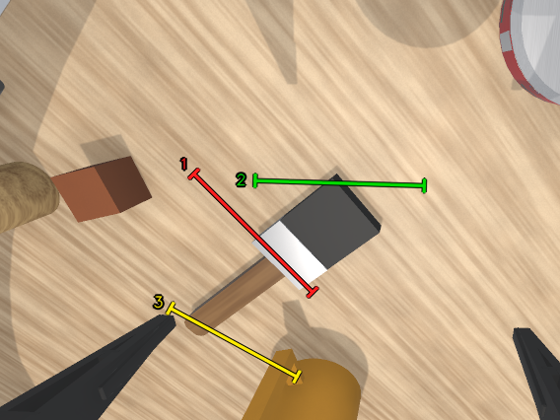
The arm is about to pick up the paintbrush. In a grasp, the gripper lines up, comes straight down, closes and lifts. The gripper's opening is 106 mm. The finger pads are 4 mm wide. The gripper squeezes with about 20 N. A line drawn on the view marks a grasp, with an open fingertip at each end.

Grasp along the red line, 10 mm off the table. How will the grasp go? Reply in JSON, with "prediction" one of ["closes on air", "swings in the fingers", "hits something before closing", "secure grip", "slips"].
{"prediction": "secure grip"}
